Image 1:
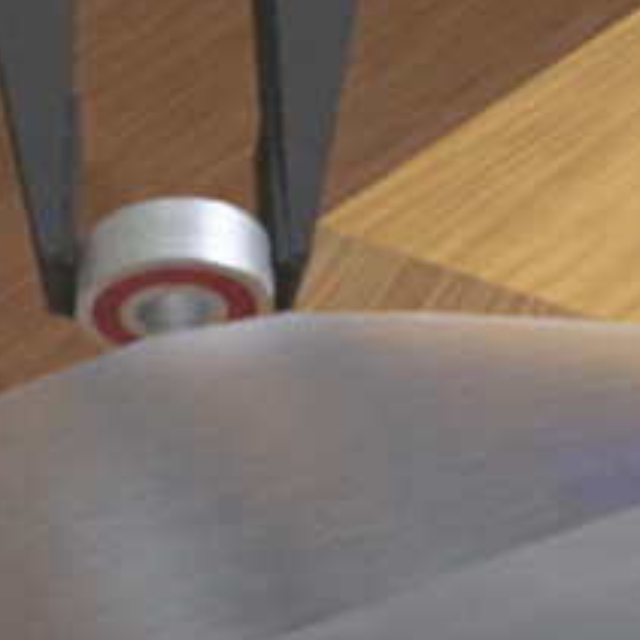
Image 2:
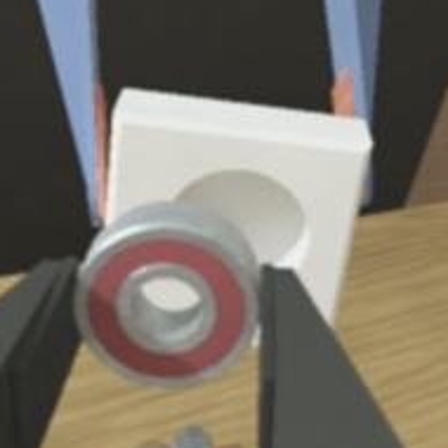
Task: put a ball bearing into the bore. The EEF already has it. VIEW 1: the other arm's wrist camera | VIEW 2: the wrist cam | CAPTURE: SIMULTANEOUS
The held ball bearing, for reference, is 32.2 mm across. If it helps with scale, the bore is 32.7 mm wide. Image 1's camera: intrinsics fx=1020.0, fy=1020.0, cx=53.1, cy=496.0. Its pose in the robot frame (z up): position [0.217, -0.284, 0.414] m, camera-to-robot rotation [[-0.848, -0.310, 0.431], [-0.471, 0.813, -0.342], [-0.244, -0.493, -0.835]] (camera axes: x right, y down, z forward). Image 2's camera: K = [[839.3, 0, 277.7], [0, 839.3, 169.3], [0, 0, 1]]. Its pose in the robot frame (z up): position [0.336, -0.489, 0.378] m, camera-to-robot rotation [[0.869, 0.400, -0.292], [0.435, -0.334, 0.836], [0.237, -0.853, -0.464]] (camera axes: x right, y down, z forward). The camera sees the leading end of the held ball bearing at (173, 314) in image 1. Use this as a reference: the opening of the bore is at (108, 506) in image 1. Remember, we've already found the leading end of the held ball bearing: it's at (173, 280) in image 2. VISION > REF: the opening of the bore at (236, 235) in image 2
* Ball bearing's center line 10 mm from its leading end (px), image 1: (172, 262)
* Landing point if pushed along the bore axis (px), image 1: (181, 485)
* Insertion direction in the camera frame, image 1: [-0.01, 0.90, -0.43]
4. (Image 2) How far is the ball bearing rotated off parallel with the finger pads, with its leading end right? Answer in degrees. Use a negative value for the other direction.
0
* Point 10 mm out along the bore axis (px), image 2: (235, 258)
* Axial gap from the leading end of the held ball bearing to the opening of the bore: 31.4 mm
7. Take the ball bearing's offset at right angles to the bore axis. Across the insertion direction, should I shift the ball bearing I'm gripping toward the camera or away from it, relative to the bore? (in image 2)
I should shift it away from the camera.
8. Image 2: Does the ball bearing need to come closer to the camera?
No.
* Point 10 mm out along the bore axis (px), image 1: (107, 451)
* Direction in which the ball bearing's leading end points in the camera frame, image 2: [-0.01, -0.34, 0.94]
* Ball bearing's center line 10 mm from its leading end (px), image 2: (167, 307)
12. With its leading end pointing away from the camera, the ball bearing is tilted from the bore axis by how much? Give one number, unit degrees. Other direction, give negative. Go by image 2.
4
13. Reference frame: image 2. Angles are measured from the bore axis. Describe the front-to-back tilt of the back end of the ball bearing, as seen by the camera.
Leaning toward the camera
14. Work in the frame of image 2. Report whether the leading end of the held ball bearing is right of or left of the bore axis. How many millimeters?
Left, 11.6 mm
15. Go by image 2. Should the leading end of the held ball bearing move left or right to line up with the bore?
Right
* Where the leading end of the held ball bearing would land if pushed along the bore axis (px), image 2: (186, 204)
